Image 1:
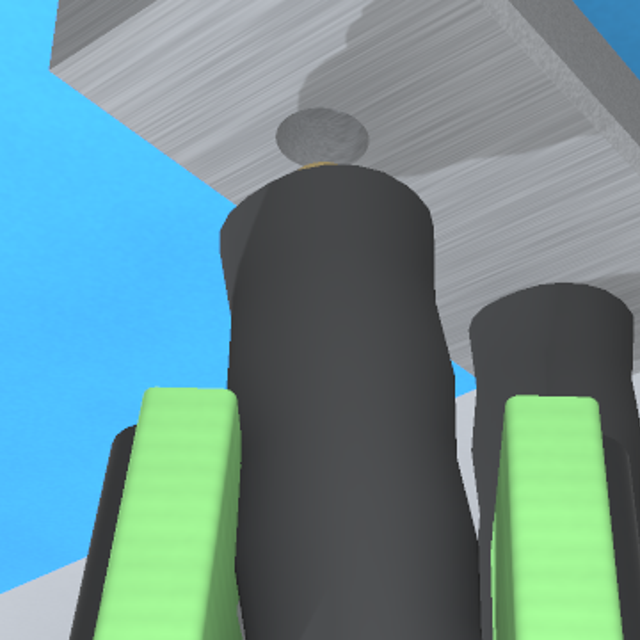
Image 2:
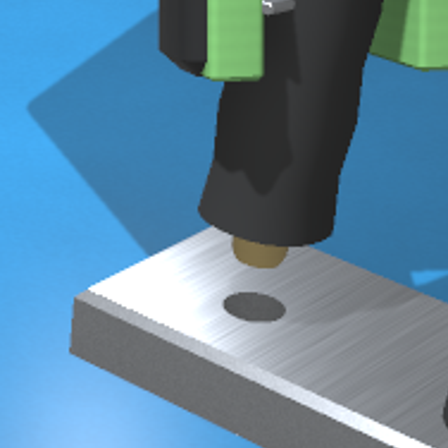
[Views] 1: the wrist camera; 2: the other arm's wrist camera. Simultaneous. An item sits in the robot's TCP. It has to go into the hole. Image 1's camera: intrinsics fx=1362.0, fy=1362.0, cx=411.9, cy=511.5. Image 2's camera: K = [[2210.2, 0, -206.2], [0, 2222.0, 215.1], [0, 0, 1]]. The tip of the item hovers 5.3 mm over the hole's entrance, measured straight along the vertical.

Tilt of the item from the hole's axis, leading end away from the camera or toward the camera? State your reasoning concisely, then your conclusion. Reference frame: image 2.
If it were straight, the item would be seen about 63° from end-on
It's seen about 68° from end-on
Its tail end leans 68 - 63 = 5° away from the camera, so its leading end points toward the camera
Answer: toward
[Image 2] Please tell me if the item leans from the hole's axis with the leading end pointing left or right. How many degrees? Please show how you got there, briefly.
Leading end at (257, 259)
20 mm back along its center line: (292, 90)
If it were straight, that would be at (277, 94)
The difference has a component of 14.0 px right
At about 9.49 px/mm, that's 14.0 / 9.49 = 1.5 mm
Its tail end leans asin(1.5 / 20) = 4° that way, so its leading end points left
Answer: left, 4 degrees
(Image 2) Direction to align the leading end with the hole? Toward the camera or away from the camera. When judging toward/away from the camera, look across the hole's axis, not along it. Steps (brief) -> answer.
Image 2: leading end at (257, 259), hole at (254, 307)
Image 1: leading end at (321, 185), hole at (322, 139)
Let g be the gap along the axis, d the offset away from image 2's camera, and s the offset to the right in image 2
s ≈ -0.3 mm
In image 2 it looks 5.3 mm out along the axis: 0.88 g + 0.47 d = 5.3
In image 1 it looks 3.2 mm out along the axis: 0.77 g - 0.61 d + 0.18 s = 3.2
Solving: g = 5.3 mm, d = 1.4 mm
Answer: toward
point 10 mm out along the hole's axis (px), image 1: (319, 250)
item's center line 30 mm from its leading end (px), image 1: (356, 557)
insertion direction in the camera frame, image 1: [0.00, -0.91, 0.42]
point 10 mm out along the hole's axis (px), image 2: (264, 227)
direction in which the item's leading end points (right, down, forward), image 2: [-0.11, 0.92, 0.39]
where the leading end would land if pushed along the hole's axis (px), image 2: (251, 301)
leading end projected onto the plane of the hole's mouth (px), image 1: (323, 127)
